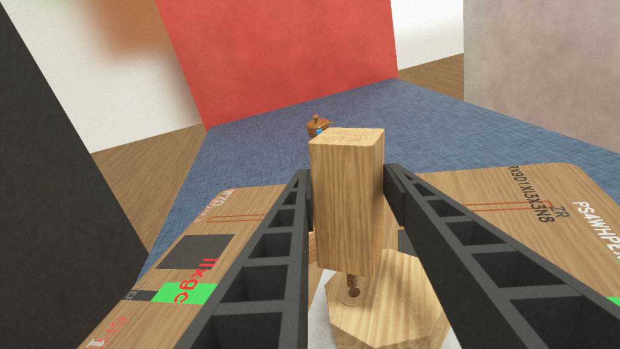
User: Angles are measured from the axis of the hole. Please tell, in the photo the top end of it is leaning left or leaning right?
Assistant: right
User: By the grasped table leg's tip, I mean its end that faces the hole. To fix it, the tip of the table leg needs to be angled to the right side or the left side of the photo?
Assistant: It needs to be angled to the right side.
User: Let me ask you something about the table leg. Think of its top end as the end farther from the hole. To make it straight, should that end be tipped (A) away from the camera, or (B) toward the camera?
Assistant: B
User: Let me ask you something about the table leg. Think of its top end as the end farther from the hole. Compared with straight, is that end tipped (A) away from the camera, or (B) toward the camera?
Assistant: A
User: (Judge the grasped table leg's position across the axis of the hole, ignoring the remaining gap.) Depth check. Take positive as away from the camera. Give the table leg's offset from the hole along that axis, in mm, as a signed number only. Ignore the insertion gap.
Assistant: -3.7
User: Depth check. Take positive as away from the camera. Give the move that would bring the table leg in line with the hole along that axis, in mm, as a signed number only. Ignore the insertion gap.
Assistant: +3.7
